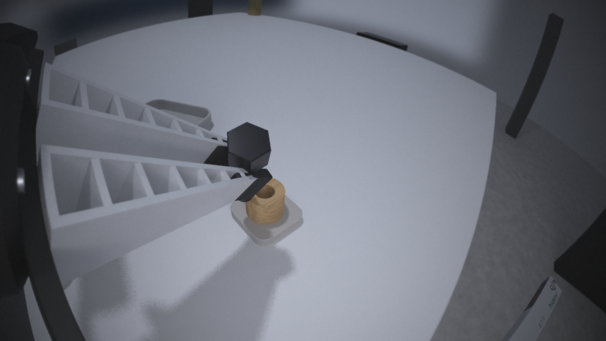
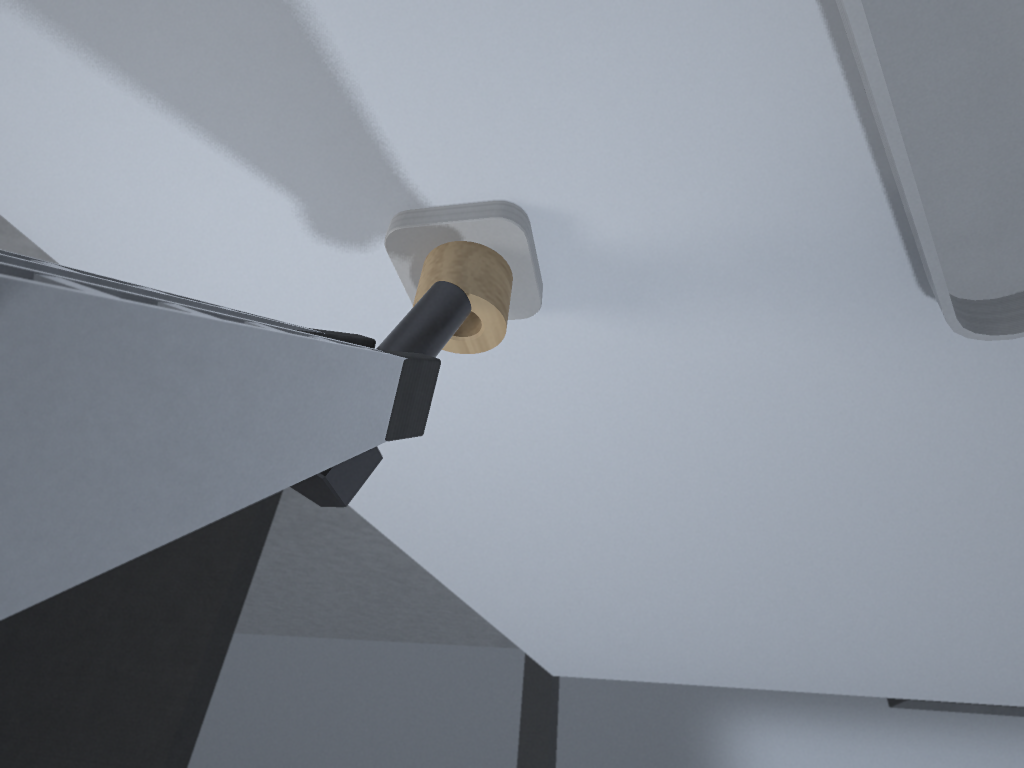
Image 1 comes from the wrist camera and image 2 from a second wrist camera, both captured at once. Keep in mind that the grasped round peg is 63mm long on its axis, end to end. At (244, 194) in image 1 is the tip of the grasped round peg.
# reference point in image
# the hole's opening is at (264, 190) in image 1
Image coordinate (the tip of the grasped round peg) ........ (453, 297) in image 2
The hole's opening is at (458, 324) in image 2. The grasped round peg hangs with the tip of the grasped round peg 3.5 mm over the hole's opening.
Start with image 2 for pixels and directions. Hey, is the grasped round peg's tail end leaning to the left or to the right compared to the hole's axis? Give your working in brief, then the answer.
Tip at (453, 297)
20 mm back along its center line: (413, 345)
If it were straight, that would be at (441, 355)
The difference has a component of 29.9 px to the left
At about 4.02 px/mm, that's 29.9 / 4.02 = 7.4 mm
Its tail end leans asin(7.4 / 20) = 22° that way, so its tip points to the right
Answer: Left

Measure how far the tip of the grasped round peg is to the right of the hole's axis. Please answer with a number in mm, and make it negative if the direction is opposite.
-3.0

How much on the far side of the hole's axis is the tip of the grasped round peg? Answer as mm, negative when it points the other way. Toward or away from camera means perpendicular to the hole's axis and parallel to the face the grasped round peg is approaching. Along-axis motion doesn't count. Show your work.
Image 2: tip at (453, 297), hole at (458, 324)
Image 1: tip at (244, 194), hole at (264, 190)
Let g be the gap along the axis, d the offset away from image 2's camera, and s the offset to the right in image 2
s ≈ -3.0 mm
In image 2 it looks -7.0 mm out along the axis: 0.77 g + 0.63 d + 0.01 s = -7.0
In image 1 it looks -13.9 mm across the axis (right is positive): 0.97 d - 0.26 s = -13.9
Solving: g = 3.3 mm, d = -15.1 mm
Answer: -15.1

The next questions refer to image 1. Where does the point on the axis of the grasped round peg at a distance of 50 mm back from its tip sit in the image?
(247, 155)

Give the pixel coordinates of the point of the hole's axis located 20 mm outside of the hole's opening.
(265, 168)

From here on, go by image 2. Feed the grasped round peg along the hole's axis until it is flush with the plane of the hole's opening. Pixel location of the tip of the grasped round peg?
(455, 288)

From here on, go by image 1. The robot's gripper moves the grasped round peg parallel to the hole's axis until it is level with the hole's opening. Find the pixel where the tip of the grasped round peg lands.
(244, 197)

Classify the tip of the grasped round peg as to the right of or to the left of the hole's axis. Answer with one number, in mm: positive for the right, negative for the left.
-14.3

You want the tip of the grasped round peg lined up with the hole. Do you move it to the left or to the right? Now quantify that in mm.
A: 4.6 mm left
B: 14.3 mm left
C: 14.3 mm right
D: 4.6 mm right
C
